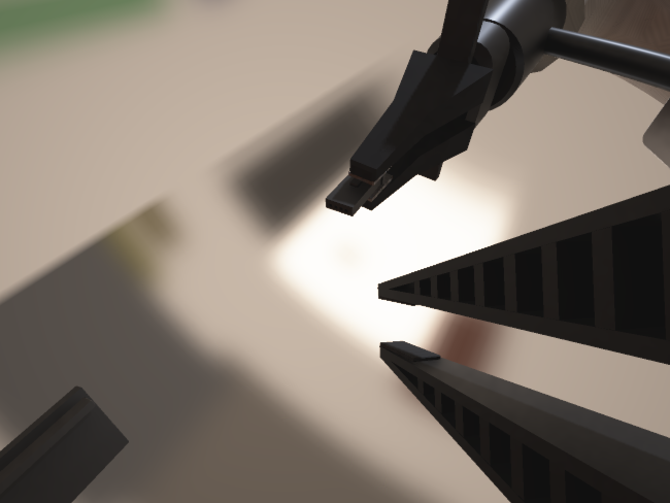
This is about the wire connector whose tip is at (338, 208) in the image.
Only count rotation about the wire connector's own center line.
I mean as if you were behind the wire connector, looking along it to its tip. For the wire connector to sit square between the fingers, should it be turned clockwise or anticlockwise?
Anticlockwise
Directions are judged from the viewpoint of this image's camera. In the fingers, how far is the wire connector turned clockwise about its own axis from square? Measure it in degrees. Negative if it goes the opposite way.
-5
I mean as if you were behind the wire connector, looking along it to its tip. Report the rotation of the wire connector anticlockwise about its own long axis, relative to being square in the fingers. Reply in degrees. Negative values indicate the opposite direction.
-5
